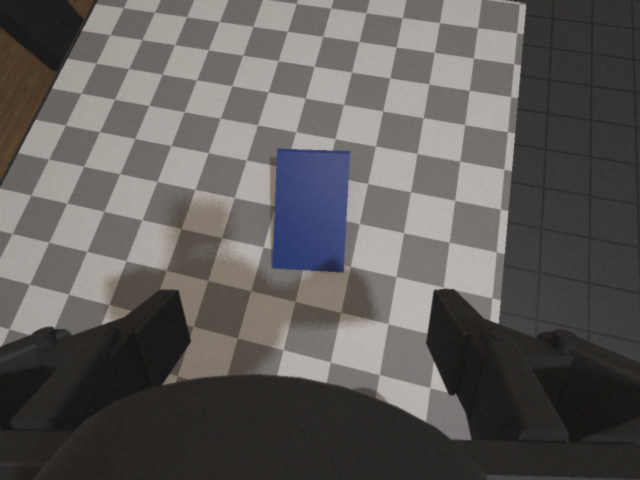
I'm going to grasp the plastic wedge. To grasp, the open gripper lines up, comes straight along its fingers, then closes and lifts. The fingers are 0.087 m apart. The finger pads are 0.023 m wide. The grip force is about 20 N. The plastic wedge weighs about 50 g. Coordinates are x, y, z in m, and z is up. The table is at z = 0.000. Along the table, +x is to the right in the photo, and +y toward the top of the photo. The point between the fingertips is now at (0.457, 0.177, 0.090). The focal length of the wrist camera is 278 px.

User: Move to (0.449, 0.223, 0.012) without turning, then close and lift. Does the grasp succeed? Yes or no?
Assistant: No

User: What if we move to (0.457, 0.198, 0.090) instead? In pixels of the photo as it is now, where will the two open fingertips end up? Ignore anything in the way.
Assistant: (191, 259) and (423, 257)

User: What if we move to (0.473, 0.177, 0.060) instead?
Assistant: (252, 314) and (443, 314)

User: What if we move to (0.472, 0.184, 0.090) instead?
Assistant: (229, 294) and (472, 294)

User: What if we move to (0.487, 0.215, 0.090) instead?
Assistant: (271, 215) and (500, 212)

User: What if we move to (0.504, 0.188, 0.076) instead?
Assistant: (318, 287) and (535, 286)

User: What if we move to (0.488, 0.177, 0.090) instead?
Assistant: (270, 316) and (521, 317)

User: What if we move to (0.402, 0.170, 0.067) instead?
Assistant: (91, 330) and (284, 331)
